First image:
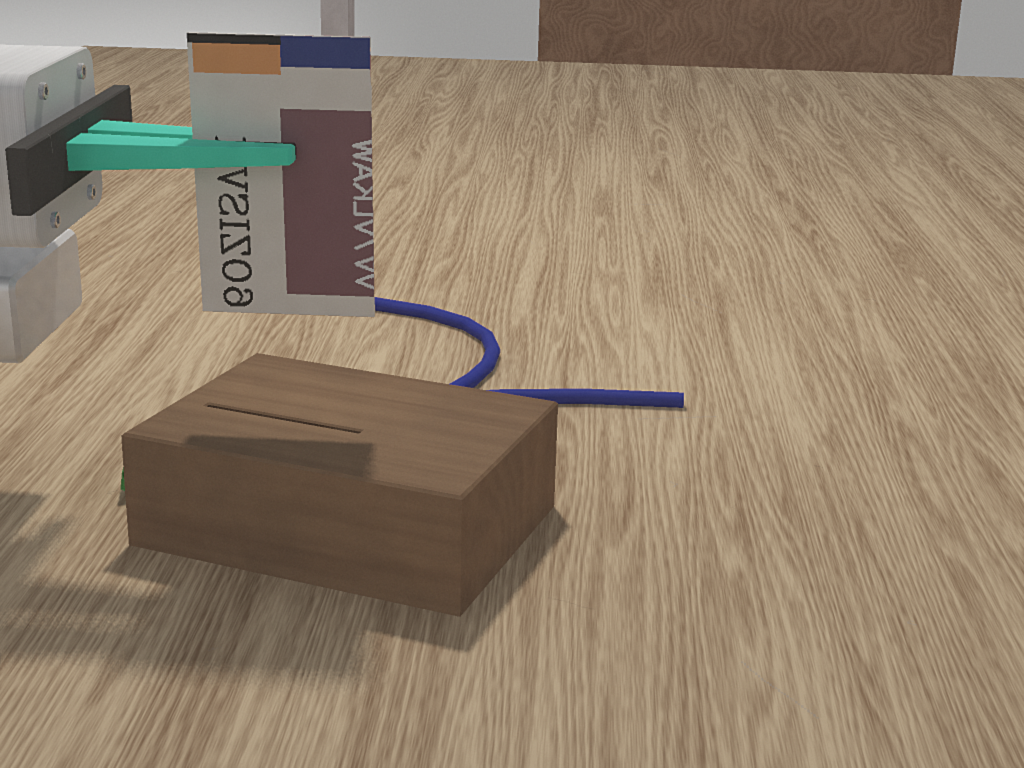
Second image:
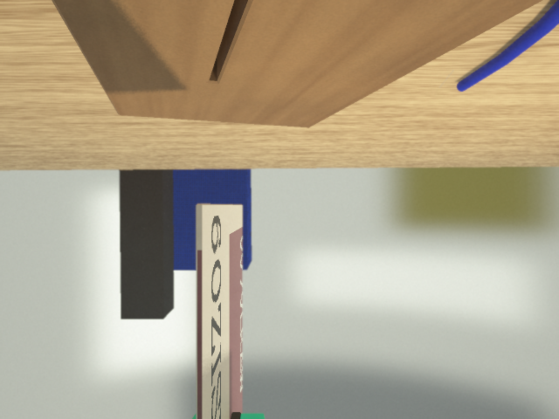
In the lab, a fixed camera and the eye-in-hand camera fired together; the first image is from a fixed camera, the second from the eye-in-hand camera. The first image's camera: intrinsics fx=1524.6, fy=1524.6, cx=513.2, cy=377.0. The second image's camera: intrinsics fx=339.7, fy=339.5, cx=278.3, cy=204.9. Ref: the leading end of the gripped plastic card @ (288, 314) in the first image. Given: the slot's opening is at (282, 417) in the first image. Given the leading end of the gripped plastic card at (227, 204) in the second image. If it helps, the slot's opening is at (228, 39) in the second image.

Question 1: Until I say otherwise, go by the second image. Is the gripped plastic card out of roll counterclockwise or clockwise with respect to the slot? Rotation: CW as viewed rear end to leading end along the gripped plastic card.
Counterclockwise
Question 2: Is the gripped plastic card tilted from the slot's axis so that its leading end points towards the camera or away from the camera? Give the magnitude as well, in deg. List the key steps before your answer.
Leading end at (227, 204)
30 mm back along its center line: (227, 337)
If it were straight, that would be at (228, 337)
The difference has a component of 0.4 px towards the camera
At about 1.74 px/mm, that's 0.4 / 1.74 = 0.2 mm
Its rear end leans asin(0.2 / 30) = 0° that way
=> 0°
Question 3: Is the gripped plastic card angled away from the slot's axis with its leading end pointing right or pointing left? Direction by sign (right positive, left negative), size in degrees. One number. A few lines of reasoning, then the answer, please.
Leading end at (227, 204)
30 mm back along its center line: (227, 337)
If it were straight, that would be at (228, 337)
The difference has a component of 1.1 px left
At about 4.5 px/mm, that's 1.1 / 4.5 = 0.2 mm
Its rear end leans asin(0.2 / 30) = 0° that way
=> 0
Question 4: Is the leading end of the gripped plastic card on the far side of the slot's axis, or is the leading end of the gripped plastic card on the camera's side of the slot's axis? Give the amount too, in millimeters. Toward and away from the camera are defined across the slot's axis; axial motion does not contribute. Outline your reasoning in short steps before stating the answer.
The second image: leading end at (227, 204), slot at (228, 39)
The first image: leading end at (288, 314), slot at (282, 417)
Let g be the gap along the axis, d the offset away from the second image's camera, and s the offset to the right in the second image
s ≈ -0.6 mm
In the second image it looks 33.4 mm out along the axis: 0.9 g + 0.43 d = 33.4
In the first image it looks 3.0 mm across the axis (right is positive): 0.94 d + 0.35 s = 3.0
Solving: g = 35.5 mm, d = 3.4 mm
=> Far side, 3.4 mm
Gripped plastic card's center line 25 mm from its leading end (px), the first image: (285, 236)
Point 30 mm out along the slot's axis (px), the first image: (279, 329)
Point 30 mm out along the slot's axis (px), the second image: (229, 179)
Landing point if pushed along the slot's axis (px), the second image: (226, 46)
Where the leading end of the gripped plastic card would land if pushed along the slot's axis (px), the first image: (291, 419)
